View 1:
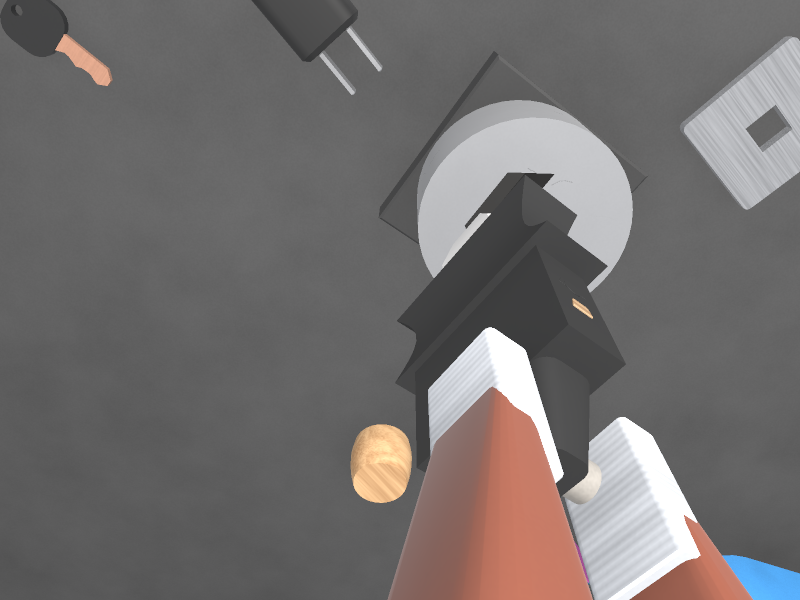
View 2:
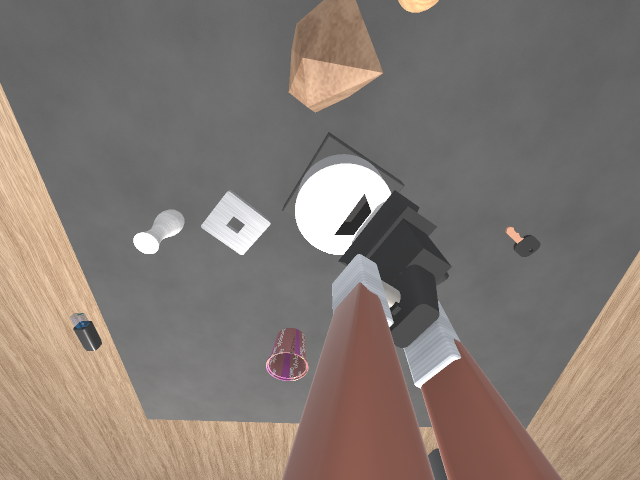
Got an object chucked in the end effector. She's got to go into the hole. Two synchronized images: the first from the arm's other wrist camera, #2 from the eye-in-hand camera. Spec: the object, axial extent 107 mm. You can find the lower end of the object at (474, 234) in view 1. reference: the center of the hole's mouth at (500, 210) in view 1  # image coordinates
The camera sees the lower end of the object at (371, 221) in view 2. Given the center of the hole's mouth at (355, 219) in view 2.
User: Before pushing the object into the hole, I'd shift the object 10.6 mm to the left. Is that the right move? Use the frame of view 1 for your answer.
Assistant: No. That move goes the wrong way. Tilt the object's rear end 3 degrees nearer to the camera, pivoting on its tip. Move the object 10.6 mm to the right. Then slide it straight in.
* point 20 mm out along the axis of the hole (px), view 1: (508, 231)
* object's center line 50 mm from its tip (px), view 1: (492, 316)
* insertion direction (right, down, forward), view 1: [0.01, -0.47, 0.88]
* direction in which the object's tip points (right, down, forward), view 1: [0.01, -0.51, 0.86]
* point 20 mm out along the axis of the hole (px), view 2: (358, 231)
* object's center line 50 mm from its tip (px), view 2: (384, 254)
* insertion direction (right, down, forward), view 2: [0.01, -0.47, 0.88]
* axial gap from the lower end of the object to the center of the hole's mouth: 12.4 mm
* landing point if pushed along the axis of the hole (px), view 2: (368, 214)
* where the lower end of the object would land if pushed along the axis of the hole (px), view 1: (470, 220)
